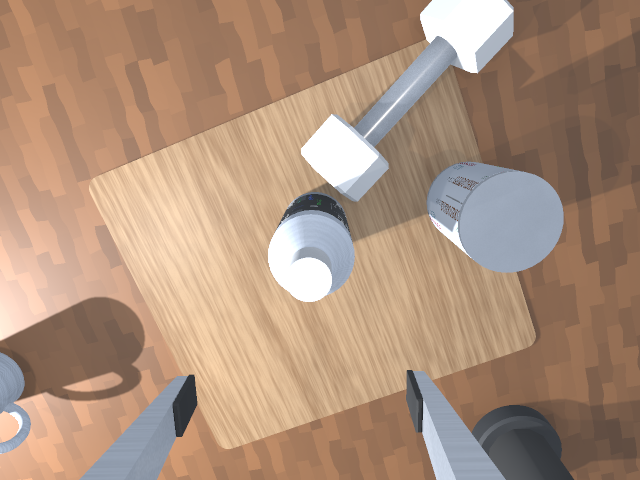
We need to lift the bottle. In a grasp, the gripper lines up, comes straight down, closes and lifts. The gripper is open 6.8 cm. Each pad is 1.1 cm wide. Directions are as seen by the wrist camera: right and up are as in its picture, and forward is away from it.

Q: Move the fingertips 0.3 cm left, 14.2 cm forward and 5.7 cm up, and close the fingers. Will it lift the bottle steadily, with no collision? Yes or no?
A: No

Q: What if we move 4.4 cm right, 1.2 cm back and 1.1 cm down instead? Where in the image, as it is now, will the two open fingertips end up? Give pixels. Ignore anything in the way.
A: [332, 440] and [562, 436]

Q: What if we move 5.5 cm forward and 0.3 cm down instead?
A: [229, 356] and [382, 353]

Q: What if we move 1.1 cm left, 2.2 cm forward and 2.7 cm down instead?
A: [183, 441] and [366, 438]

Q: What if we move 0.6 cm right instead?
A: [215, 389] and [425, 384]

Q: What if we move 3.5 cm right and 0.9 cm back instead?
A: [303, 398] and [526, 393]

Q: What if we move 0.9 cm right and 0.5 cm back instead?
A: [218, 394] and [436, 390]

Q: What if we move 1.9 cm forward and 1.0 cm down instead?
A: [210, 397] and [396, 394]
